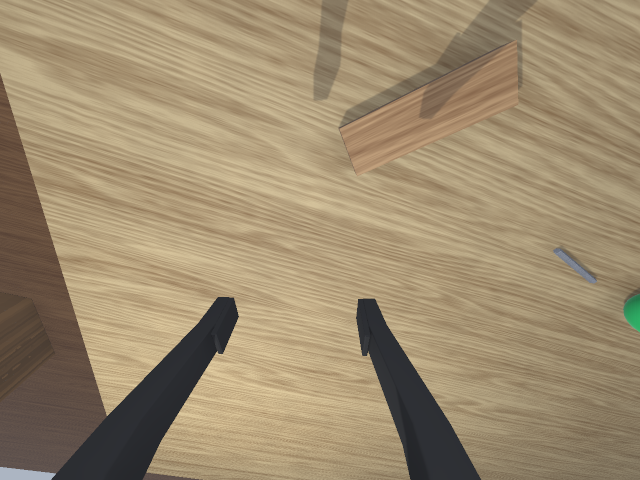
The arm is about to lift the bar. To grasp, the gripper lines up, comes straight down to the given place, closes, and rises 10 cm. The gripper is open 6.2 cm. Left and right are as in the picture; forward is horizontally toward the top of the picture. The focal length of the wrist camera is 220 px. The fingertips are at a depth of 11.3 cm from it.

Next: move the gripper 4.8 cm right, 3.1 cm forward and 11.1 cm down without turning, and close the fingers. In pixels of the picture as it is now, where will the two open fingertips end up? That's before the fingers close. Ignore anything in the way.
[327, 187] and [398, 187]

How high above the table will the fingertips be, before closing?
2.0 cm

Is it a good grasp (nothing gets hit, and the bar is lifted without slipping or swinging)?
No

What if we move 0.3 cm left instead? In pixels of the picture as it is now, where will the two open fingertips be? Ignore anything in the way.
[231, 306] and [351, 308]

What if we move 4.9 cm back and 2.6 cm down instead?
[261, 328] and [346, 329]
